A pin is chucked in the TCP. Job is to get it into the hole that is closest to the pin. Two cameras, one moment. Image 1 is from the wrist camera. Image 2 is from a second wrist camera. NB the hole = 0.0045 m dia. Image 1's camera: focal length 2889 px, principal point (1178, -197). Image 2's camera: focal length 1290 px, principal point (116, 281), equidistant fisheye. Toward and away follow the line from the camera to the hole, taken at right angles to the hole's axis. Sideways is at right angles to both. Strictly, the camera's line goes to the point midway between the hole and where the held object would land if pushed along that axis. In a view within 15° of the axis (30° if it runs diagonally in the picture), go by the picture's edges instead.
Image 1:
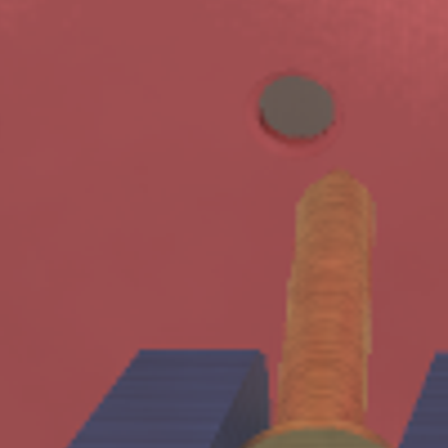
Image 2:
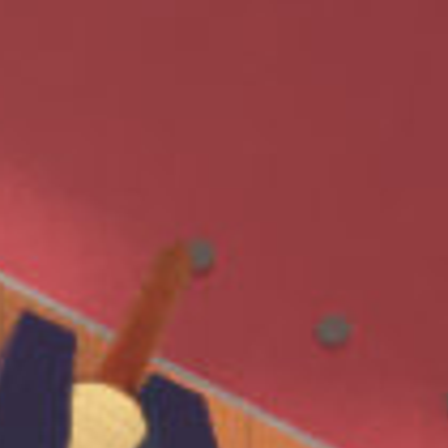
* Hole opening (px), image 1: (293, 115)
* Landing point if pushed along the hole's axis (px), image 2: (185, 231)
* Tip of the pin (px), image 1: (339, 172)
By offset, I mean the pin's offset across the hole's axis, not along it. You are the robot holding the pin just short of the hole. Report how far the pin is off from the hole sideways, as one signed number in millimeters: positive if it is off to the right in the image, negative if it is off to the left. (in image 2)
-2 mm
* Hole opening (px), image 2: (197, 258)
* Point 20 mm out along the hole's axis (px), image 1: (229, 268)
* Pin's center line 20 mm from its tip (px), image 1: (328, 308)
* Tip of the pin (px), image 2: (184, 241)
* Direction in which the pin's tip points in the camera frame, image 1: [-0.25, -0.23, 0.94]
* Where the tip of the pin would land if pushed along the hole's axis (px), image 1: (347, 150)
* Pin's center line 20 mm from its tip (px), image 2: (150, 313)
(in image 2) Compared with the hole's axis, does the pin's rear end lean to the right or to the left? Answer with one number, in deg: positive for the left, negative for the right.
+8.2
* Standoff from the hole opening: 3 mm
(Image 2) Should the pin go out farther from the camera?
Yes
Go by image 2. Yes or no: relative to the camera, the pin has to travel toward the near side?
No
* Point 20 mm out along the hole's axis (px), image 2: (191, 333)
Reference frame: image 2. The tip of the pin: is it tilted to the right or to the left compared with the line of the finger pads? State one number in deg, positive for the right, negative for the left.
+11.6
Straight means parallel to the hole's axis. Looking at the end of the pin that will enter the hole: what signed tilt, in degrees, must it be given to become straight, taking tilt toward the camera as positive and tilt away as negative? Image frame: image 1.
6.2°
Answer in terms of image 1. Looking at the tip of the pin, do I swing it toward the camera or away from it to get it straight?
Toward
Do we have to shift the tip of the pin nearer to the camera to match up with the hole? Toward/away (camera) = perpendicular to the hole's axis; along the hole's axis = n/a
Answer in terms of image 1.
Yes
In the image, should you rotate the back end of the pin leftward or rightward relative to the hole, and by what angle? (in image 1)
Leftward, 5.3°
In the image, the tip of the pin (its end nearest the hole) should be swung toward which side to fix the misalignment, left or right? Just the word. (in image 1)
right
